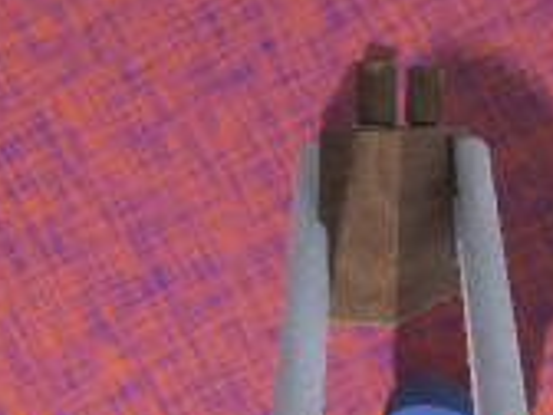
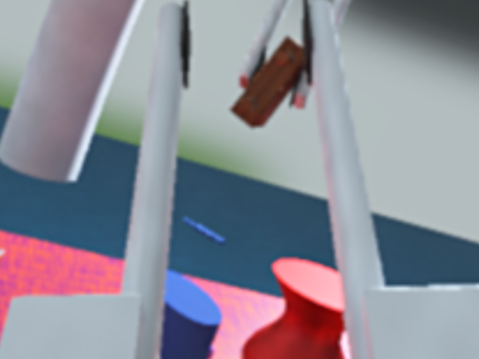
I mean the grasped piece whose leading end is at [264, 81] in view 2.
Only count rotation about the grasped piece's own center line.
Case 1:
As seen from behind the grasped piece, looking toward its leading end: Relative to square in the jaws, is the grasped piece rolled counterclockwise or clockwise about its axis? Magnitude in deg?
Counterclockwise, 18°

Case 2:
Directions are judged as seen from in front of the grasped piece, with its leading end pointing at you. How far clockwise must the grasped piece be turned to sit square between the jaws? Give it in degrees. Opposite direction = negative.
-18

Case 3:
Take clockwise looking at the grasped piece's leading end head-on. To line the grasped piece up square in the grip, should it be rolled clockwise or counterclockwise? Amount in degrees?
Counterclockwise, 18°
